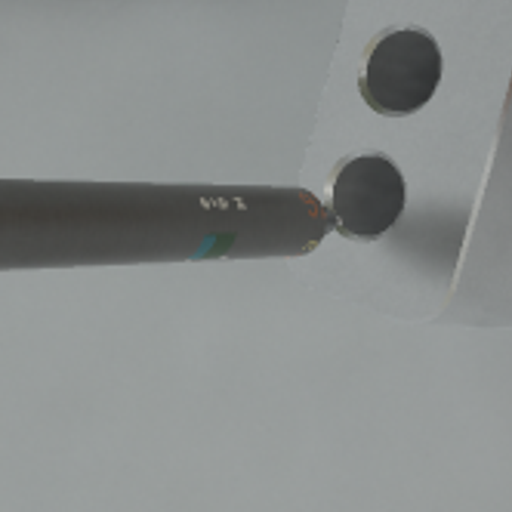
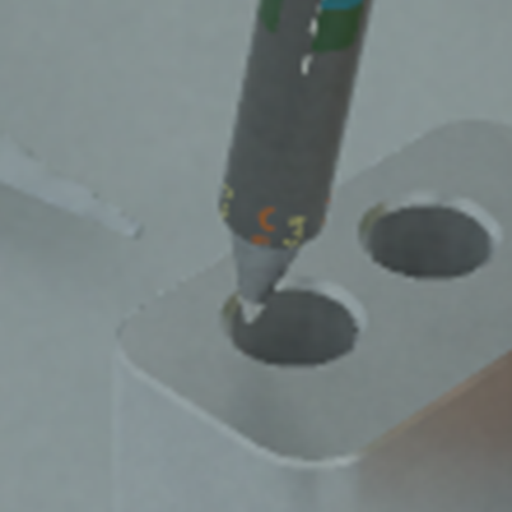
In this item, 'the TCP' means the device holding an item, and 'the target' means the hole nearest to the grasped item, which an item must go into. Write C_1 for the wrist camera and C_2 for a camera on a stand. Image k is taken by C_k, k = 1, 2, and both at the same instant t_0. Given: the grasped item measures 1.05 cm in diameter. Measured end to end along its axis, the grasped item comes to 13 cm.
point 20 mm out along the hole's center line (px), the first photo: [284, 184]
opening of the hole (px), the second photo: [293, 320]
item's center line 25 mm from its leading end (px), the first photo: [264, 221]
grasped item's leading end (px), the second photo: [249, 319]
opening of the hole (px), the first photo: [363, 195]
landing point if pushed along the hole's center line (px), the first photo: [346, 222]
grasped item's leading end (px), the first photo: [339, 221]
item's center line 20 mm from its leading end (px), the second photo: [278, 180]
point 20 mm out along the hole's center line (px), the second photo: [299, 161]
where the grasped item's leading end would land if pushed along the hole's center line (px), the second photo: [248, 334]
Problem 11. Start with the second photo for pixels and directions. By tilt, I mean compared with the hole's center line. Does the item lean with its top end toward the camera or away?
toward
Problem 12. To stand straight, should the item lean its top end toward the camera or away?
away
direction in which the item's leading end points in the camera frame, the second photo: [-0.13, 0.71, 0.69]
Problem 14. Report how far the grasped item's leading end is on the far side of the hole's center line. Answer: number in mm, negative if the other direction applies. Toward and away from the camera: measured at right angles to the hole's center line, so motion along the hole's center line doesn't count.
-2.4
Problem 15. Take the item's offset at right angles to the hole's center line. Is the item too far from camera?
No
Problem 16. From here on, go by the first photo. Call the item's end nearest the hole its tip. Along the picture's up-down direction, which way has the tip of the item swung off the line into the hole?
Upward
